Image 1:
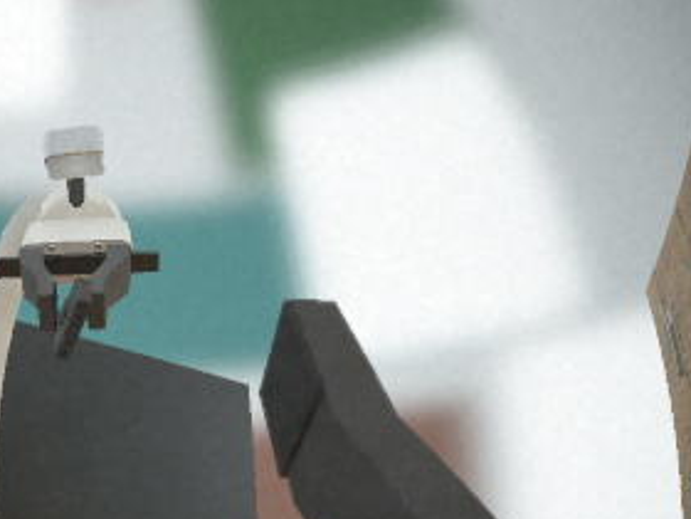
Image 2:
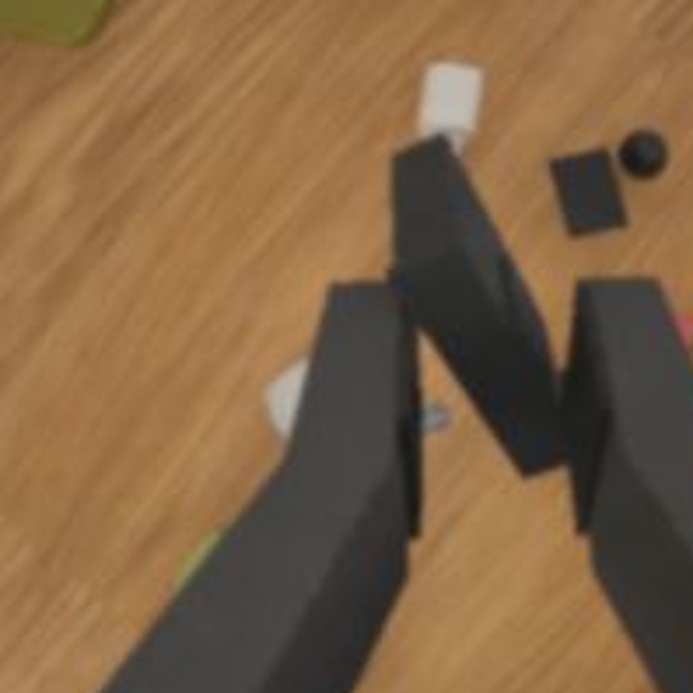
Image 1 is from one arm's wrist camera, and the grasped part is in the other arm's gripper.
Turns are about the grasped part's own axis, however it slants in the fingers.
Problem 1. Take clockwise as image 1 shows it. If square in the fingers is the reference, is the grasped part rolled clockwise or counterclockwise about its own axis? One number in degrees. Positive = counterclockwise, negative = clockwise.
-24.0
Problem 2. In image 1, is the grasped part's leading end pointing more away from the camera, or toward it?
Toward
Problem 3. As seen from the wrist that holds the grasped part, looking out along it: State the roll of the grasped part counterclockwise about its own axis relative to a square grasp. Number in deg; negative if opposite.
+24.0
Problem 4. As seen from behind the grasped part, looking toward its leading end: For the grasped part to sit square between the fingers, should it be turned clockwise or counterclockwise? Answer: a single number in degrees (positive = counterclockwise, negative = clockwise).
-24.0
